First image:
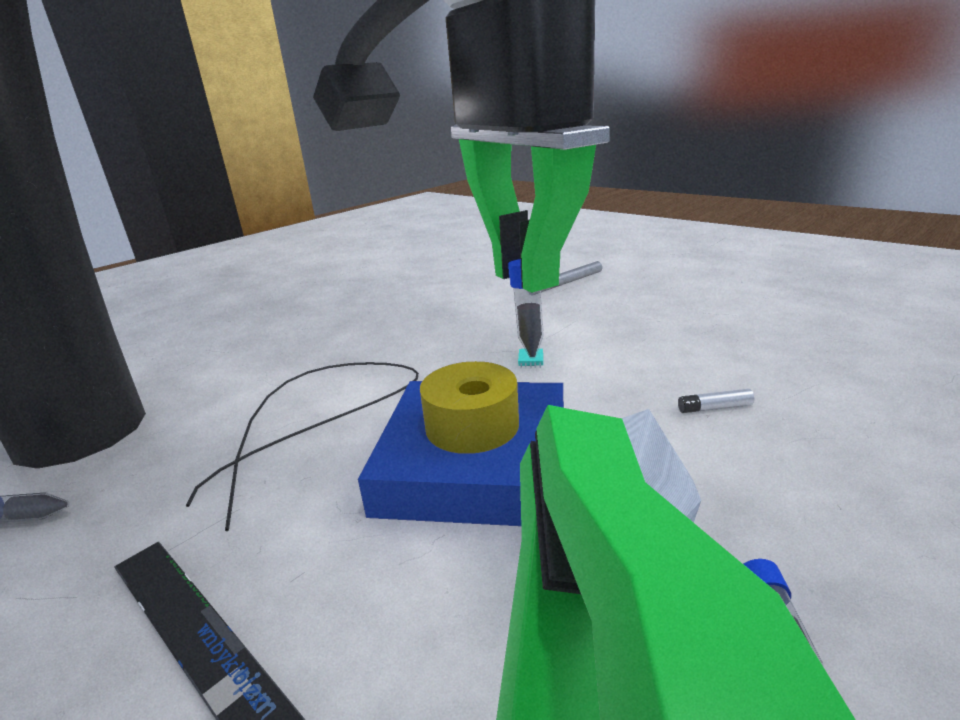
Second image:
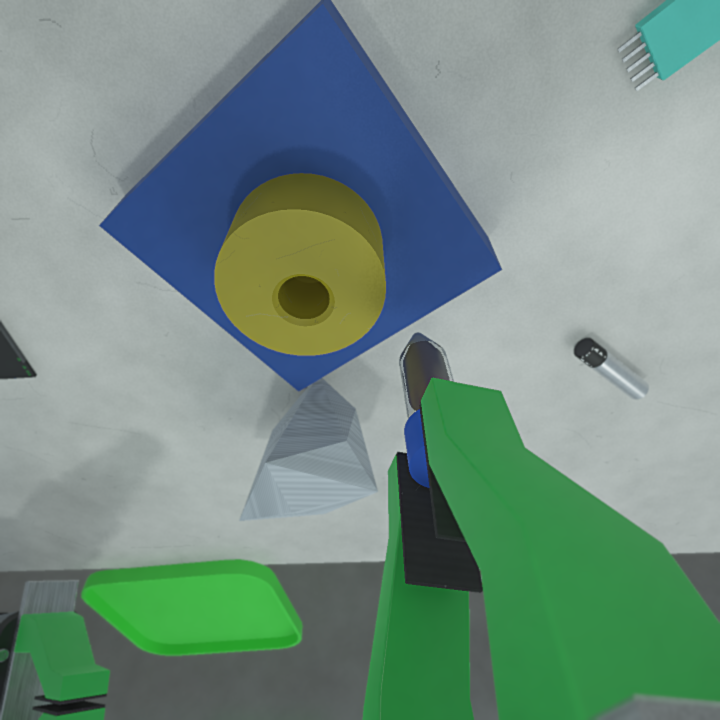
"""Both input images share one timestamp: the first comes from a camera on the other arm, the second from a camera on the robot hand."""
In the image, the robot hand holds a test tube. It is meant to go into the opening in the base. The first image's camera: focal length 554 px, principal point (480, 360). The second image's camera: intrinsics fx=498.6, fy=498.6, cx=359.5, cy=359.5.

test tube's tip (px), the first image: (532, 357)
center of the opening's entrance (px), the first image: (473, 385)
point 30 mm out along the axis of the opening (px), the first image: (469, 332)
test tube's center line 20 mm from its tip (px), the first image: (529, 322)
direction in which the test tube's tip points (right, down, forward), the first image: [0.11, 0.92, 0.38]
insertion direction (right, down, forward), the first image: [0.07, 0.89, 0.45]
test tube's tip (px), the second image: (417, 336)
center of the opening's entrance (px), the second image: (303, 301)
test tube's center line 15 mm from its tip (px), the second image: (424, 365)
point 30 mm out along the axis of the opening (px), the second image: (294, 366)
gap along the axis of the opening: 5 mm
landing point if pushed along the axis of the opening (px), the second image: (416, 326)
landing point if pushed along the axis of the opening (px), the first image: (532, 366)
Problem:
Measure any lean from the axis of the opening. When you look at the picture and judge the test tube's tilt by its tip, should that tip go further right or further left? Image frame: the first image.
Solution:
The tip should go further left.
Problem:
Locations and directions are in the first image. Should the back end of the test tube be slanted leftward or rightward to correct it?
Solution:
It should be slanted rightward.
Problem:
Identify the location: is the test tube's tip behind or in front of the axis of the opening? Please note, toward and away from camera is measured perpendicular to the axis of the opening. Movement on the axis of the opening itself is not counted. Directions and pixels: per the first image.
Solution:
behind
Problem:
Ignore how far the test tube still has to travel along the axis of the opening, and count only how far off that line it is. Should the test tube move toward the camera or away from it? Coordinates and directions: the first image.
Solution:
toward
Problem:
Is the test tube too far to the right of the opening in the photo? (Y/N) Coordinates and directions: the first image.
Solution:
Y
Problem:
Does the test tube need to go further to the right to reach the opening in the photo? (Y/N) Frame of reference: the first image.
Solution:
N
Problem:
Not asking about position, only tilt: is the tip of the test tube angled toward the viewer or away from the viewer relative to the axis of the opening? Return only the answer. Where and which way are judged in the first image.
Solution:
toward
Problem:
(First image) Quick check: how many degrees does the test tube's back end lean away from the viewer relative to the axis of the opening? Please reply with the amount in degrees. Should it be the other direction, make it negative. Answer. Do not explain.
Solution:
4
